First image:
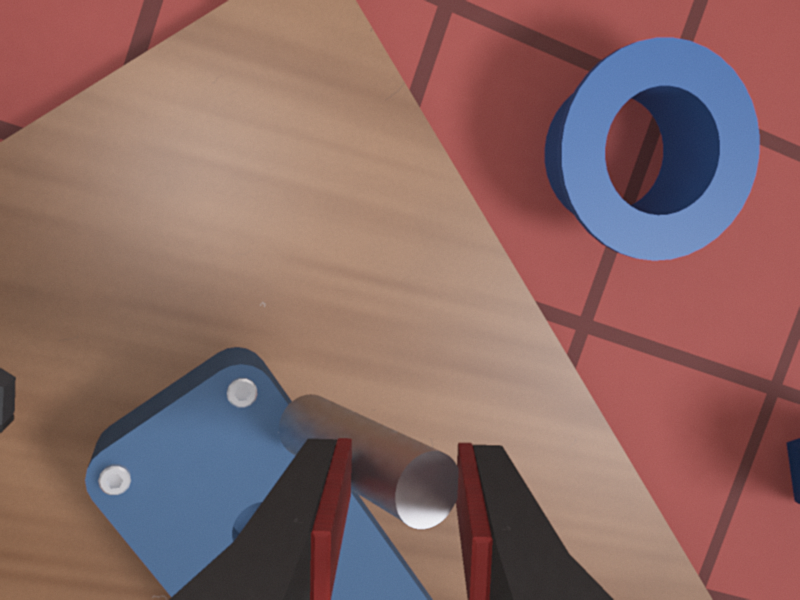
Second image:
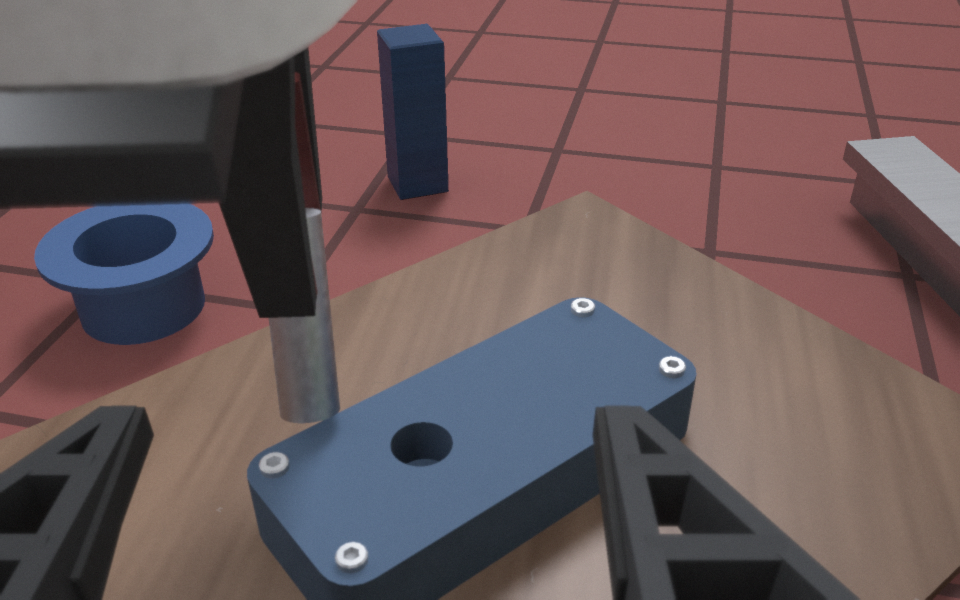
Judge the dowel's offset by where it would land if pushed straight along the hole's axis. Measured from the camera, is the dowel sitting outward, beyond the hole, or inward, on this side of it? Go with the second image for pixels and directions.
Outward
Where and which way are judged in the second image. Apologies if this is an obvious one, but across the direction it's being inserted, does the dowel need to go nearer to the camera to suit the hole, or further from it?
nearer
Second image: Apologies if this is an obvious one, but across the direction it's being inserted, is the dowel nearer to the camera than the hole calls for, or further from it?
further
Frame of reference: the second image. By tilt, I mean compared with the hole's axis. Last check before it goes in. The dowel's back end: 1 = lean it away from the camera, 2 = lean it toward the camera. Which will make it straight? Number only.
2
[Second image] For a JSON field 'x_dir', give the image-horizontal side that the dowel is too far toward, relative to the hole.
left
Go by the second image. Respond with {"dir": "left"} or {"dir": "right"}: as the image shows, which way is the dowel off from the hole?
{"dir": "left"}
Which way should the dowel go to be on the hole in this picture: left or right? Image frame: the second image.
right
